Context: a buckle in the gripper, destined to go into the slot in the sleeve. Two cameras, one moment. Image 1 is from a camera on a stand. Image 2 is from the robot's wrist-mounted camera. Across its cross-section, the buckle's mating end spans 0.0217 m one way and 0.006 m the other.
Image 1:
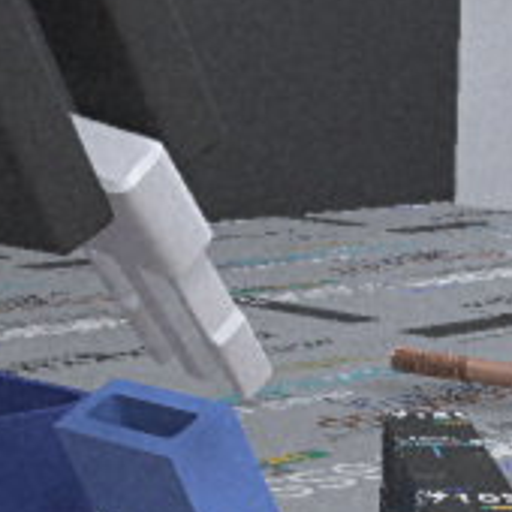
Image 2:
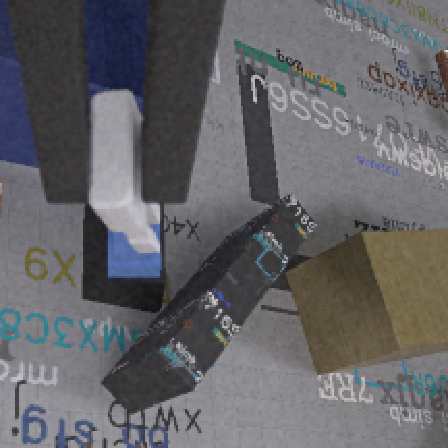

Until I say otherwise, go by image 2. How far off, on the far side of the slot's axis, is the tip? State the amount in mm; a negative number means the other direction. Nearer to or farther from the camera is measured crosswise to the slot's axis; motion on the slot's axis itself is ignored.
-19.6

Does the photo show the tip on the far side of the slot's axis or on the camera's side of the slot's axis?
camera's side

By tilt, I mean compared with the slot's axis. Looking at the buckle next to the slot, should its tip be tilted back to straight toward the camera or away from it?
Its tip should be tilted back toward the camera.

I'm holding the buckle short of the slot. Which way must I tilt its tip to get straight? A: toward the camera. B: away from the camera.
A

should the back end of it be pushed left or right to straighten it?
right

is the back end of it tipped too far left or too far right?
left

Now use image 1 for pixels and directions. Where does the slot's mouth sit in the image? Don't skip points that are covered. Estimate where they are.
[140, 415]

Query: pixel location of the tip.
[212, 366]

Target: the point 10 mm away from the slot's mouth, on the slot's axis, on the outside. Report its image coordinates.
[114, 361]

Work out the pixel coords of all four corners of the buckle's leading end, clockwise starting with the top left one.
[179, 331], [274, 371], [248, 402], [153, 361]

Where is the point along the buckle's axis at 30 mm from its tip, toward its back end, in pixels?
[123, 220]

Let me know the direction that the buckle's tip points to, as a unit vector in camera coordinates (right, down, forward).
[0.34, 0.58, 0.74]

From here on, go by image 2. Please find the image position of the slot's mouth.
[136, 176]

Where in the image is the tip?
[148, 217]

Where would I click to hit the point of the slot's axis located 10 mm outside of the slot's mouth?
[137, 156]

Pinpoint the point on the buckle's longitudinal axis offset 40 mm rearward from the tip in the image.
[114, 155]

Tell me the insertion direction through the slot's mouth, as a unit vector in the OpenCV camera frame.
[0.00, 0.34, 0.94]

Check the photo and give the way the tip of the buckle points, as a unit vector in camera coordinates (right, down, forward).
[0.23, 0.16, 0.96]

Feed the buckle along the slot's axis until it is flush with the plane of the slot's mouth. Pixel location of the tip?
[147, 236]

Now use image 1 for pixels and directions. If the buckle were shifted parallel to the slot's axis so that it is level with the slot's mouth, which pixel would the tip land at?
[239, 425]

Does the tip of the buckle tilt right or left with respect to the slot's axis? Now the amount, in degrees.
right, 6.2°

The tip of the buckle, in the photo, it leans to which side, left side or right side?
right

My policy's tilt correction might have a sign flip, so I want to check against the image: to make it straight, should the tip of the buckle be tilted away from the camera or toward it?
The tip should be tilted toward the camera.

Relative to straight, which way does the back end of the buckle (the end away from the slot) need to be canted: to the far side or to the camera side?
Far side
